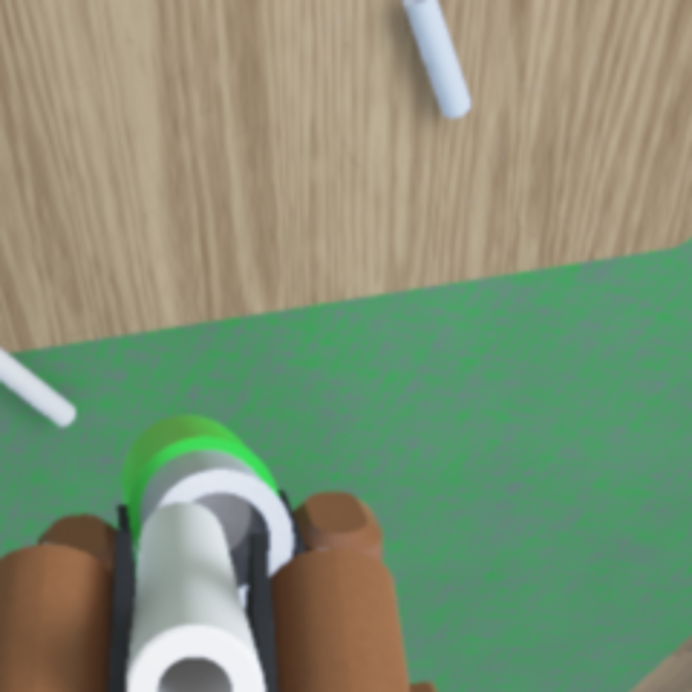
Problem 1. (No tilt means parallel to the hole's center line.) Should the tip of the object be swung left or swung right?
It should be swung left.
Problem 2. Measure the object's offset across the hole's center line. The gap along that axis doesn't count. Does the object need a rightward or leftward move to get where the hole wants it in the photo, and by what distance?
Rightward, 4.5 mm
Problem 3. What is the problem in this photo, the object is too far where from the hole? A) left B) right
A
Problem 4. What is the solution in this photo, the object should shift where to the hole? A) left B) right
B
